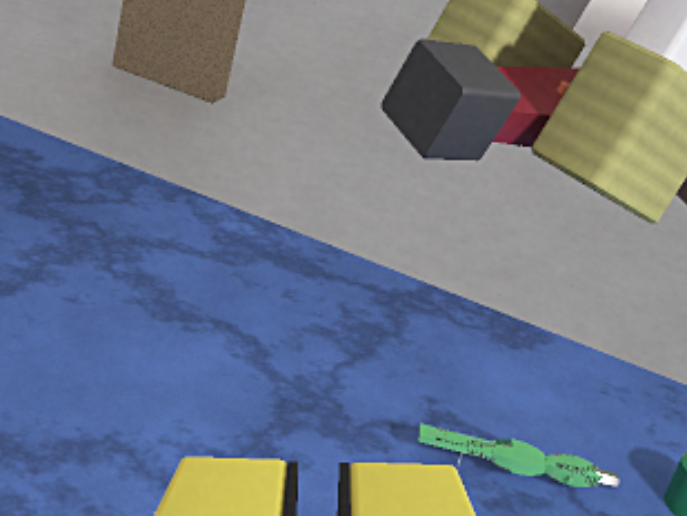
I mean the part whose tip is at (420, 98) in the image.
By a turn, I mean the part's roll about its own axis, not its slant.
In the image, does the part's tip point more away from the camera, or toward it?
toward
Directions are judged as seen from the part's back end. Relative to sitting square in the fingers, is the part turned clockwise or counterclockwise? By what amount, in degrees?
counterclockwise, 14.7 degrees
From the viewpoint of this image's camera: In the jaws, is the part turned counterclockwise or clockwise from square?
clockwise
